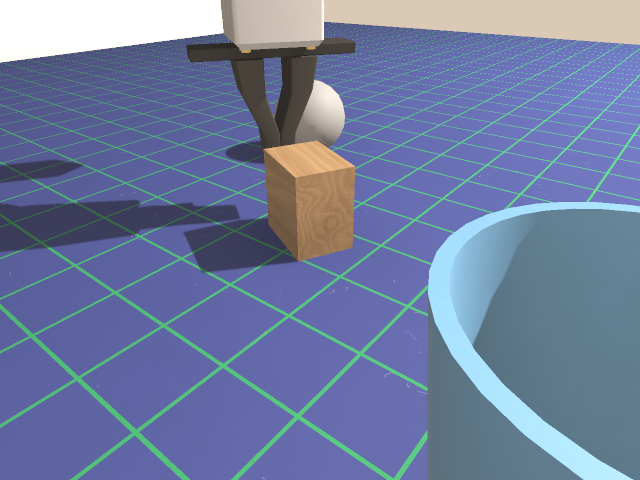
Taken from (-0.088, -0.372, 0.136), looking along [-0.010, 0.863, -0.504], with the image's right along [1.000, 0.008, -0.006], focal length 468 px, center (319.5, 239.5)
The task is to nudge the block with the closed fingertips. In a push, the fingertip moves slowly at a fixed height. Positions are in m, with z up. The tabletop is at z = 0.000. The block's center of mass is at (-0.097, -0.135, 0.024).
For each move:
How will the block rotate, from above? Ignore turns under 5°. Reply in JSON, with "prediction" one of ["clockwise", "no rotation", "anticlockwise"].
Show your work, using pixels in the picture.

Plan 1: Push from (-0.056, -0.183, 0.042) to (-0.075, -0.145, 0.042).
Center of mass: (308, 198)
Path: (394, 207) to (348, 174)
Looking along the push, its line passes 0.015 m right of the center of mass.
Pushing on the right turns it counterclockwise.
Answer: {"prediction": "anticlockwise"}
